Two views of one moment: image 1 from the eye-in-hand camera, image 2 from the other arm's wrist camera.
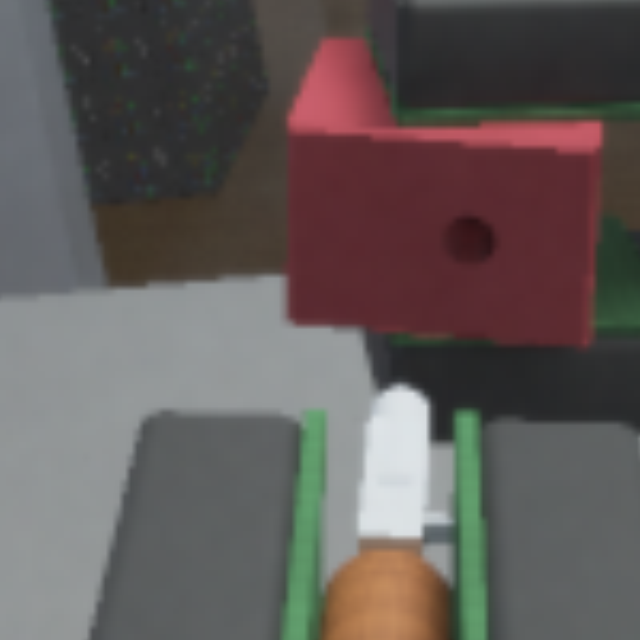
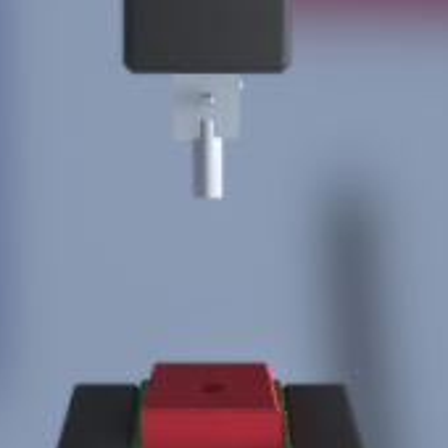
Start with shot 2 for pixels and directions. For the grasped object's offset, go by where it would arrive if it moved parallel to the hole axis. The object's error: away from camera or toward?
Away from the camera.

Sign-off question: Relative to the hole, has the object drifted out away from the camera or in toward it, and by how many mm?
Out away from the camera, 3 mm

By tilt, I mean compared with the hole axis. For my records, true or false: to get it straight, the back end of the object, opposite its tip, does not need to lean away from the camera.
False

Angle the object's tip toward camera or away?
toward

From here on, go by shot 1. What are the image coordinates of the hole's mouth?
[468, 240]

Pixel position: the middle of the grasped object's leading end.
[400, 412]

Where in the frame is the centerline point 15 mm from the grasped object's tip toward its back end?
[393, 522]

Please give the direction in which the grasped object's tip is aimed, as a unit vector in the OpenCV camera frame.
[0.04, -0.25, 0.97]

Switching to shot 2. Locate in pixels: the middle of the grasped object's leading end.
[207, 196]

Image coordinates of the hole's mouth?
[210, 388]

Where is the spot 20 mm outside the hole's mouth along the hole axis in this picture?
[210, 261]

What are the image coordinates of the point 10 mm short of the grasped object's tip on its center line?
[206, 134]

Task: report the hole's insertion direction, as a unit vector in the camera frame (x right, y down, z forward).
[0.00, 1.00, 0.02]

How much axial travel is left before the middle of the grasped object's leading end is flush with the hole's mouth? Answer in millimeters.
30 mm

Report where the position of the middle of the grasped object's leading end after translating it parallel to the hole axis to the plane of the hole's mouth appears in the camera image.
[207, 383]

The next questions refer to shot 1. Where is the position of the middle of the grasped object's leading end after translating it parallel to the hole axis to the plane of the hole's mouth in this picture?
[438, 244]

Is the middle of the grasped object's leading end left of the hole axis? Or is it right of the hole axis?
Left
